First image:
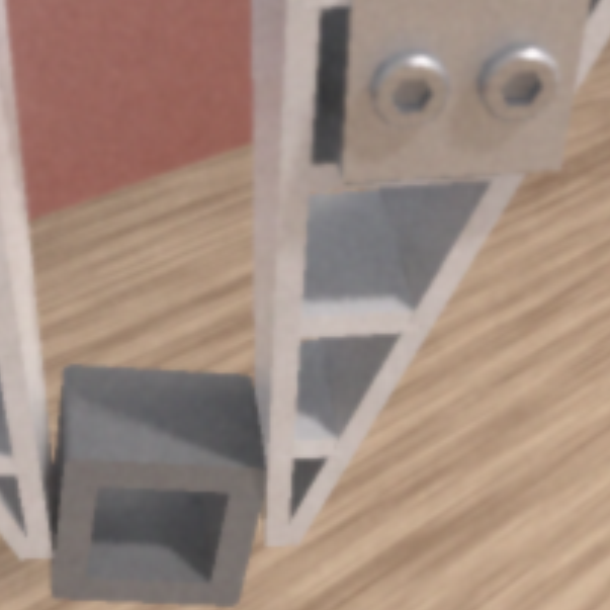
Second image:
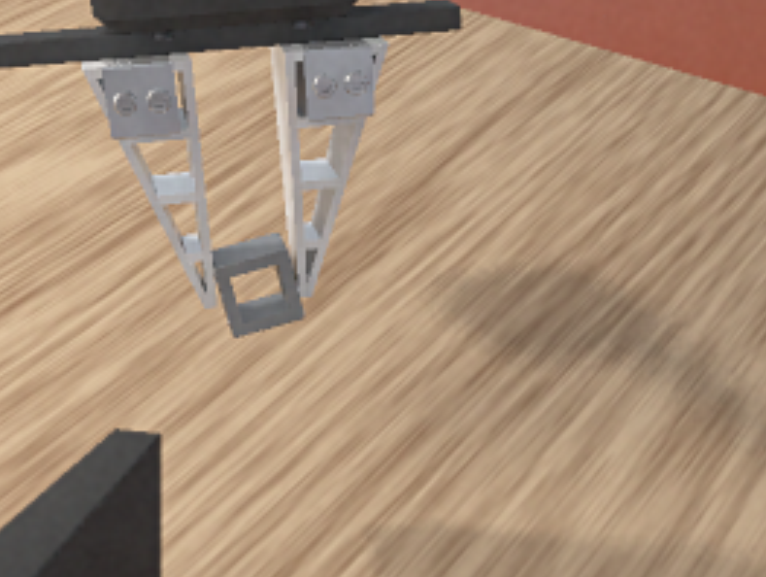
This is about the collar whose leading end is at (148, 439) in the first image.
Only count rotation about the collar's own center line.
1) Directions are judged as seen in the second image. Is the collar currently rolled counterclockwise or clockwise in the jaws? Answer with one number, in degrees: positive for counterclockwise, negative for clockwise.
9.2

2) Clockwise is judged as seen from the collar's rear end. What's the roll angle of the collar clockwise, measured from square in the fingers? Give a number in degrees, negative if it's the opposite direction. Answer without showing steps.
9.2

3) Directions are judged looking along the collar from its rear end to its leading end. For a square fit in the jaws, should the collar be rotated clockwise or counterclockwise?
counterclockwise

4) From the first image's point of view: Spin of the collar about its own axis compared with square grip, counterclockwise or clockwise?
clockwise
